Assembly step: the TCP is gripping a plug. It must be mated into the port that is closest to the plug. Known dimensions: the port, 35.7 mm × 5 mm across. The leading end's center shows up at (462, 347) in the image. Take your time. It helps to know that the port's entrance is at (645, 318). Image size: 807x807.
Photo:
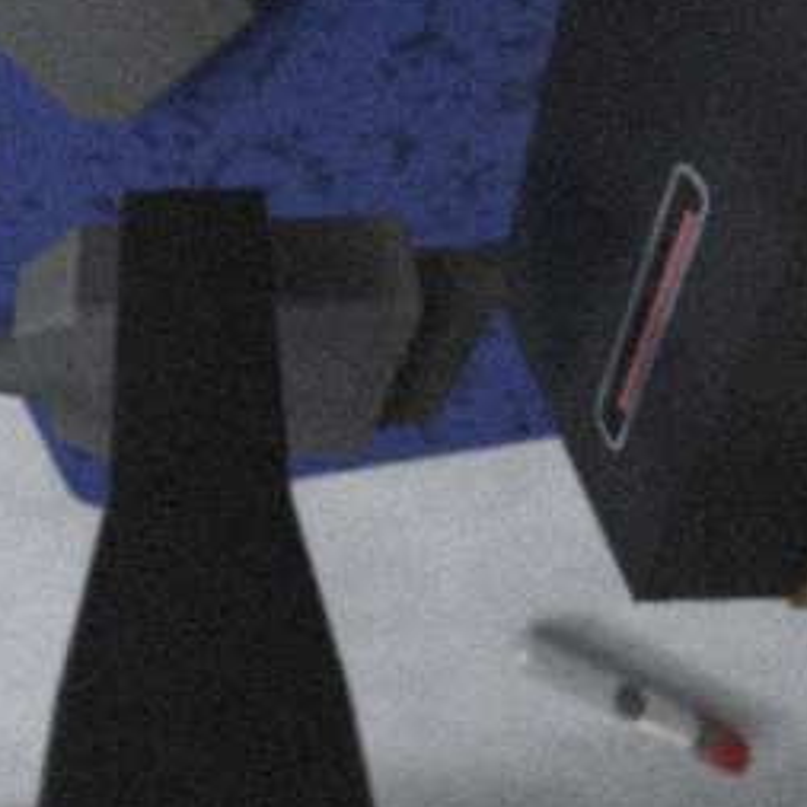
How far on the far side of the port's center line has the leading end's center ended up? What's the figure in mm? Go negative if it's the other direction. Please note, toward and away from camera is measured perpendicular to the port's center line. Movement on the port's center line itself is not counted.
-4
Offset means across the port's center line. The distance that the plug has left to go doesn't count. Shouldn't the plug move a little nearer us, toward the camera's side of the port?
No
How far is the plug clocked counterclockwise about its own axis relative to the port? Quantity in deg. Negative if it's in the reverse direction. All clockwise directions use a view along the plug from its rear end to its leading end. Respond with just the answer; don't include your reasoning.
-20.5
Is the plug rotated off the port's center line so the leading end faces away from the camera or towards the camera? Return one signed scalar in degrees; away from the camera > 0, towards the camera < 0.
0.0
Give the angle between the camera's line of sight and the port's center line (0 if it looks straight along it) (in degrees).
63.5
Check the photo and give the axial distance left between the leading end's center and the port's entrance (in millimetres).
21
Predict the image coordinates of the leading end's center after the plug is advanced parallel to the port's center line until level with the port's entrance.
(665, 342)
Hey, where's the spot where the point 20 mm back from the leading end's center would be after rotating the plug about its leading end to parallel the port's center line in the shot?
(267, 352)
